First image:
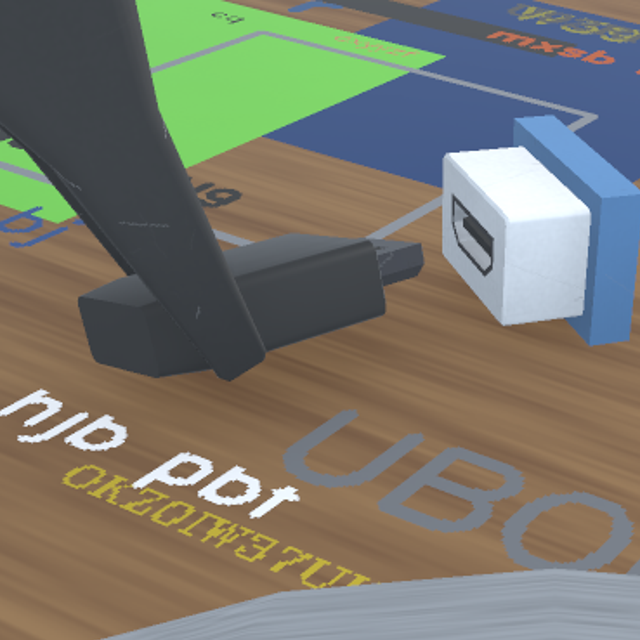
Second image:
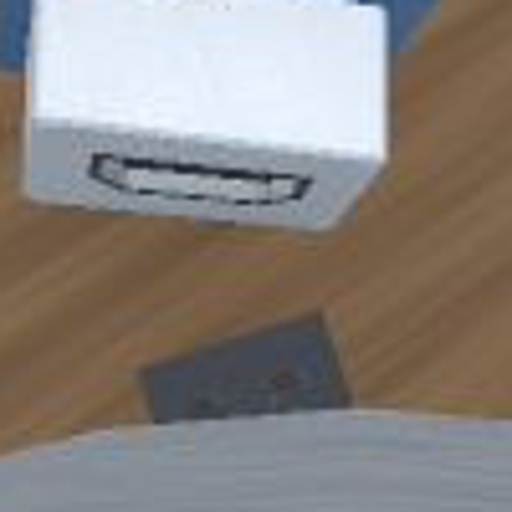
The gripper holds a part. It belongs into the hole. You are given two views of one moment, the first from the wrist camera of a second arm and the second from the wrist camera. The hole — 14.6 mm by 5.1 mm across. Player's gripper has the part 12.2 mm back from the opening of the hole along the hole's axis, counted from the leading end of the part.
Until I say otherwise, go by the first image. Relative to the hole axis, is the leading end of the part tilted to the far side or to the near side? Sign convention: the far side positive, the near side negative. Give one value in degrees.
18
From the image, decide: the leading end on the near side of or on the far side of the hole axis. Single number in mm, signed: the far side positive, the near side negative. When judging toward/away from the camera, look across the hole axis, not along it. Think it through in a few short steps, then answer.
The first image: leading end at (394, 256), hole at (471, 238)
The second image: leading end at (231, 343), hole at (198, 182)
Let g be the gap along the axis, d the offset away from the first image's camera, and s the offset downward in the first image
s ≈ 1.3 mm
In the first image it looks 10.7 mm out along the axis: 0.94 g + 0.33 d = 10.7
In the second image it looks 2.6 mm across the axis (right is positive): -0.97 d + 0.26 s = 2.6
Solving: g = 12.2 mm, d = -2.3 mm
Answer: -2.3
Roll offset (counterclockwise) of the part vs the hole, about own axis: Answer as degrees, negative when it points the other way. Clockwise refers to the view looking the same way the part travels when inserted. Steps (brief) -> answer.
Across its leading end, its midline runs from (391, 239) to (397, 273)
Matched to the hole, that would run from (394, 240) to (394, 272)
So it's rolled about 17° counterclockwise
Answer: 17
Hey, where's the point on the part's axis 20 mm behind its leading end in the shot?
(267, 293)
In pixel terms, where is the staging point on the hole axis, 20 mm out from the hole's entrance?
(331, 253)
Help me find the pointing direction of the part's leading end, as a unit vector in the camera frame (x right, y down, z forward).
[0.74, -0.37, 0.56]
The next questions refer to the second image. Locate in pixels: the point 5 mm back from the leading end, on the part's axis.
(252, 407)
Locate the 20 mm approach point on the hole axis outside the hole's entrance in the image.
(193, 446)
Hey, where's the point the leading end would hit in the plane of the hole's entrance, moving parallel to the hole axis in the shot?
(233, 186)
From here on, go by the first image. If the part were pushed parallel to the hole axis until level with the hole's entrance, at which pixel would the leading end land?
(478, 247)
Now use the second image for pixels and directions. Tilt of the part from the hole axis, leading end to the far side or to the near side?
near side
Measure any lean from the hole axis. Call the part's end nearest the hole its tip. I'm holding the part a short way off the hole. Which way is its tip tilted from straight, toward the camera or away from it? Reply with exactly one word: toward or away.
toward
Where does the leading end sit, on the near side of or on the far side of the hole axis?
far side
